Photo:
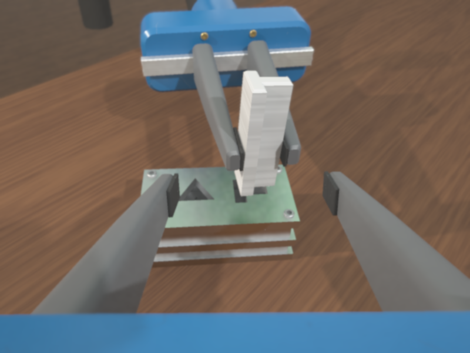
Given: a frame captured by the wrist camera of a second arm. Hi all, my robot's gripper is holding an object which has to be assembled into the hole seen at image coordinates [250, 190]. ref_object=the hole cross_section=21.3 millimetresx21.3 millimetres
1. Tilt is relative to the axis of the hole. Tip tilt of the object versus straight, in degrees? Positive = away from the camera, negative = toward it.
-2°

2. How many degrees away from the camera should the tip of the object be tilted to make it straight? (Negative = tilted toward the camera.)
2°

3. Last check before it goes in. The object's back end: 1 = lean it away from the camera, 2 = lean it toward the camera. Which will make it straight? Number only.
2

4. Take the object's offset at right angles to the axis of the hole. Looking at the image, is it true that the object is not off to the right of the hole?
No

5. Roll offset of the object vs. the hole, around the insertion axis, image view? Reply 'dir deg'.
ccw 5

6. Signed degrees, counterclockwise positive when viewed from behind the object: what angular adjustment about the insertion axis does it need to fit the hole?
-5

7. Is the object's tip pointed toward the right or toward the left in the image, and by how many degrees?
Toward the left, 2°

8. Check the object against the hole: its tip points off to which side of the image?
Left

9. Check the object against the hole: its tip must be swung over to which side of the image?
Right

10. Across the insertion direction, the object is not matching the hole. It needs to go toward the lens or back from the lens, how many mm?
Back from the lens, 18 mm.

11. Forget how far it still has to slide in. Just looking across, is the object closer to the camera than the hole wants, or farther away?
closer

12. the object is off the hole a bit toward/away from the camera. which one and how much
toward, 18 mm
